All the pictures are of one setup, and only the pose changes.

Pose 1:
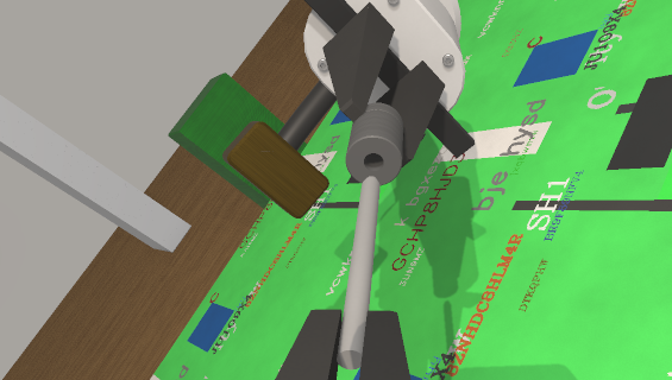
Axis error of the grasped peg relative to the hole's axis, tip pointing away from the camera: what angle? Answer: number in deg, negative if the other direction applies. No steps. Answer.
0.0
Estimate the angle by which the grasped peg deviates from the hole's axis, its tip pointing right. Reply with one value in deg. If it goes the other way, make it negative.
0.0
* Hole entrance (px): (373, 162)
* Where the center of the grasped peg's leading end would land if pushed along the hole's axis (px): (373, 162)

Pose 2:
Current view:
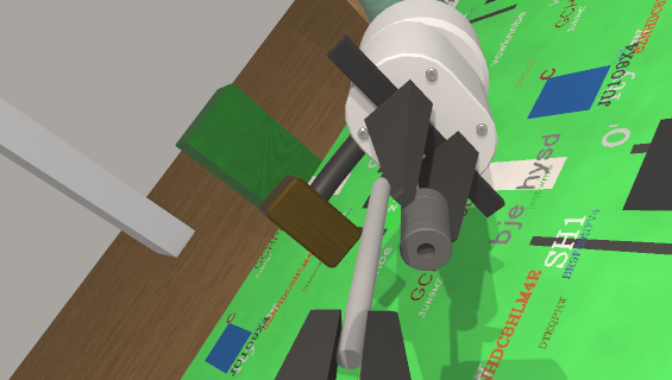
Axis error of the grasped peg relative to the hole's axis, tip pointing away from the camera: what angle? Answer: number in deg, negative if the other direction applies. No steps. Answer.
0.4
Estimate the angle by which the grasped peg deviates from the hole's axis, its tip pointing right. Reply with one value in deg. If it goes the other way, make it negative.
2.8
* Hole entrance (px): (426, 250)
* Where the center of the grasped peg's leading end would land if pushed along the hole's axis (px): (383, 167)
